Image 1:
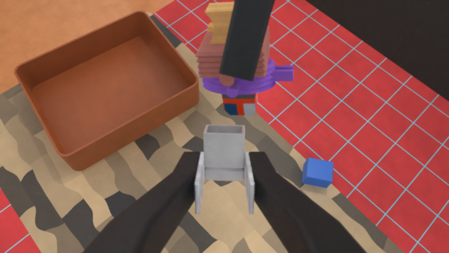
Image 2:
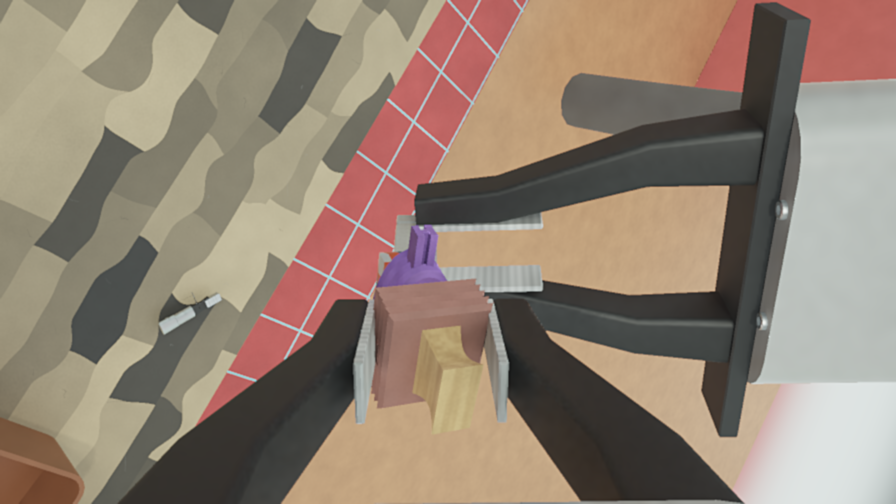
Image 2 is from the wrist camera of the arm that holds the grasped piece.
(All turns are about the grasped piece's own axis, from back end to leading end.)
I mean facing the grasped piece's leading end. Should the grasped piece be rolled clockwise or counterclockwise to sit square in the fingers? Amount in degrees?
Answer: Clockwise, 8°
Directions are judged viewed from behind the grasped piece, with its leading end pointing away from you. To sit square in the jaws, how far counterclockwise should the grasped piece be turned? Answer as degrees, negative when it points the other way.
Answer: 8
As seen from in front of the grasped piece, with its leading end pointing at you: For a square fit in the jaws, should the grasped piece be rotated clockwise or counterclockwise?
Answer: Clockwise
